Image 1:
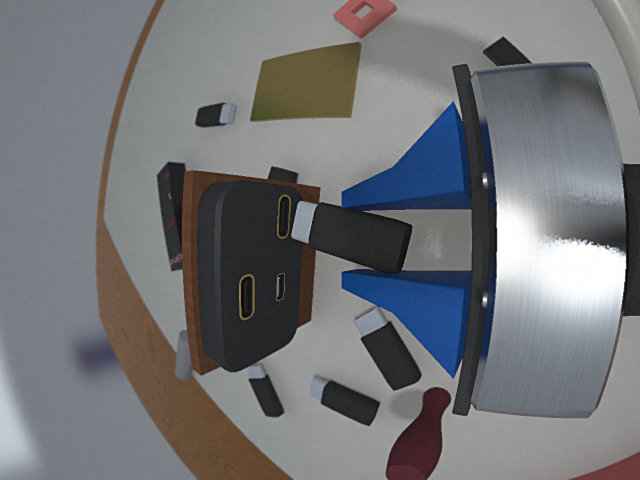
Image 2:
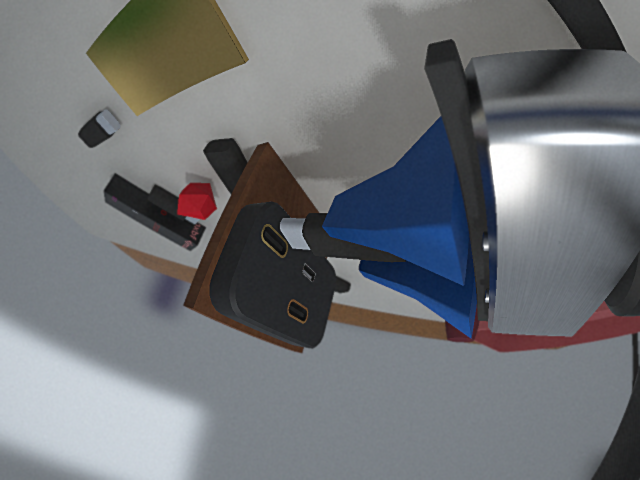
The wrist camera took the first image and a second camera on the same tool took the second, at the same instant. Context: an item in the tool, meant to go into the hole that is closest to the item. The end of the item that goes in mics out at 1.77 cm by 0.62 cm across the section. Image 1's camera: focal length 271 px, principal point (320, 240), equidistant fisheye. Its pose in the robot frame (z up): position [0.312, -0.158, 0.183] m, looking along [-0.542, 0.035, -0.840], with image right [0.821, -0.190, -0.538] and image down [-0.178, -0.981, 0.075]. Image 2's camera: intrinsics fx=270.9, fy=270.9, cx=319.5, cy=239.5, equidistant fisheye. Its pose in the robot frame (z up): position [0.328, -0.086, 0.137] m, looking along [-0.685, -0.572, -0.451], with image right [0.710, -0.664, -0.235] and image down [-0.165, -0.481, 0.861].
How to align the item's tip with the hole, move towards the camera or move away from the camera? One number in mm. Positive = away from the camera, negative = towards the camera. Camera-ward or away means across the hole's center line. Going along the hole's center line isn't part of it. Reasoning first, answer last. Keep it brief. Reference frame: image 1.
Image 1: tip at (298, 219), hole at (283, 216)
Image 2: tip at (288, 233), hole at (275, 241)
Let g be the gap along the axis, d the offset away from image 1's camera, and s the offset downward in image 1
s ≈ 0.7 mm
In image 1 it looks 6.6 mm out along the axis: 0.77 g + 0.64 d = 6.6
In image 2 it looks -3.3 mm across the axis (down is positive): -0.82 d + 0.57 s = -3.3
Solving: g = 4.8 mm, d = 4.5 mm
=> -4.5
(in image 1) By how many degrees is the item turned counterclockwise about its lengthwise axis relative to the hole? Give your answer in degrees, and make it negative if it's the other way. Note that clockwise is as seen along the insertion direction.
-4
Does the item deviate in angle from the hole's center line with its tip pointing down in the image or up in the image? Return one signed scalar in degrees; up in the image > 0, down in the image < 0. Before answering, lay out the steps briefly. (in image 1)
Tip at (298, 219)
50 mm back along its center line: (404, 249)
If it were straight, that would be at (407, 233)
The difference has a component of 16.8 px down in the image
At about 2.71 px/mm, that's 16.8 / 2.71 = 6.2 mm
Its back end leans asin(6.2 / 50) = 7° that way, so its tip points up in the image
=> 7
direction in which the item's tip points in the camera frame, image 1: [-0.82, -0.25, 0.51]
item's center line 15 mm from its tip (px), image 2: (320, 235)
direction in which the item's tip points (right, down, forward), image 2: [-0.92, -0.06, 0.38]
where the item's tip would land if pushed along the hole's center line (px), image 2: (279, 234)
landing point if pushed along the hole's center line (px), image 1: (290, 219)
